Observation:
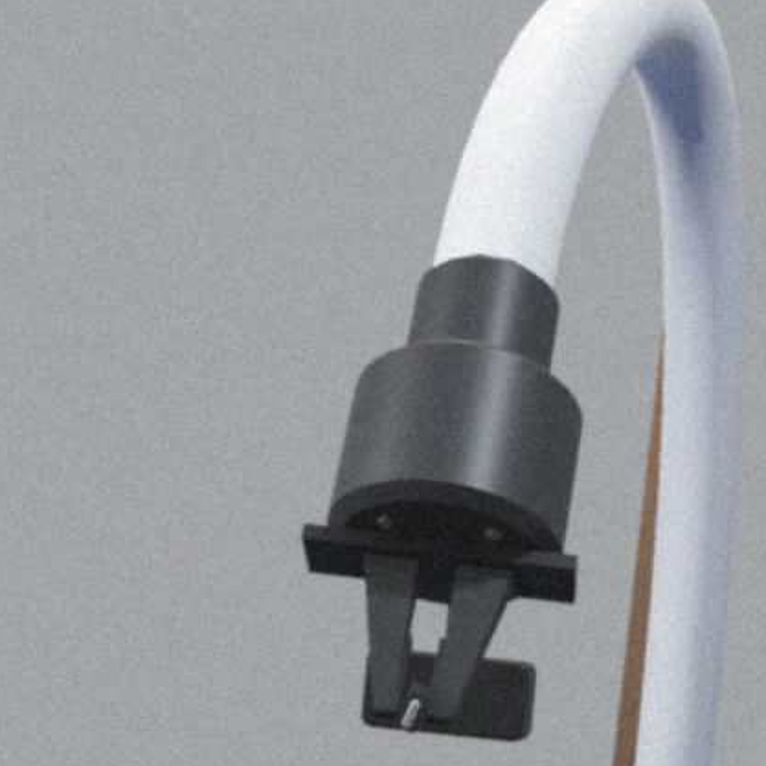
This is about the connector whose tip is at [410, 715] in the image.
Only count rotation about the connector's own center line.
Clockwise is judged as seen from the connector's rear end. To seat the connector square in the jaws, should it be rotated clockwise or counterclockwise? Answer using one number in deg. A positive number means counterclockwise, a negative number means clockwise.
-18
